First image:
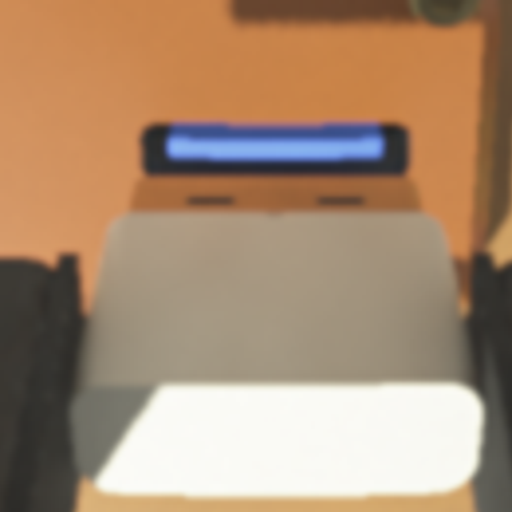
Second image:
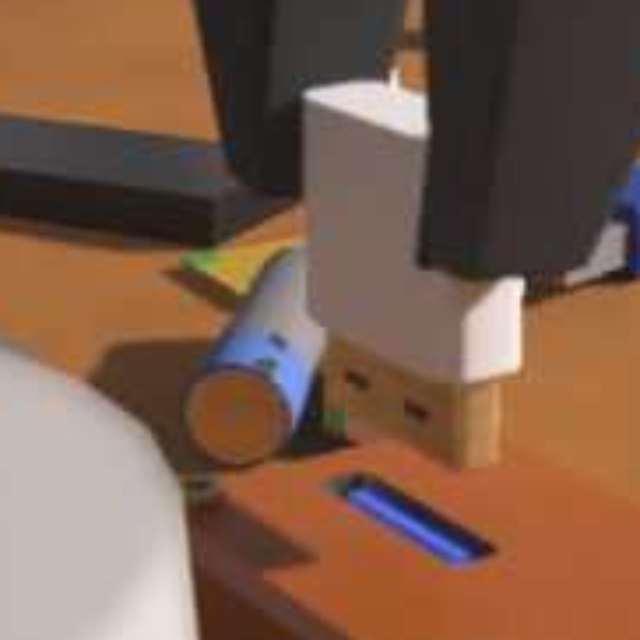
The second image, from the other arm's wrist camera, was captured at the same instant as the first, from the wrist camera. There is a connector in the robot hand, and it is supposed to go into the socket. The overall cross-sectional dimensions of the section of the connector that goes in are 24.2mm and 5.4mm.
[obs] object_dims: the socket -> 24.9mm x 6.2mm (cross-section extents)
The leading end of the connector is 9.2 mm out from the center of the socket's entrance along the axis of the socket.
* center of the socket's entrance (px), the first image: (275,153)
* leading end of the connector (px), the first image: (275,203)
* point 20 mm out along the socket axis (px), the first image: (275,269)
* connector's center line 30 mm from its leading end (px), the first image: (275,422)
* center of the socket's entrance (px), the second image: (407,515)
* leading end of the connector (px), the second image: (408,430)
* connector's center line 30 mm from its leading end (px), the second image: (409,135)
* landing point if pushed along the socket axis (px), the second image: (407,515)
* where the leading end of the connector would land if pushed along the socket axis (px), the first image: (275,153)
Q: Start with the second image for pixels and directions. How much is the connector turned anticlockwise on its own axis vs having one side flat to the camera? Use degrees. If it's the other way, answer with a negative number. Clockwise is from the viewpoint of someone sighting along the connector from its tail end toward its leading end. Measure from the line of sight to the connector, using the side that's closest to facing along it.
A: 35
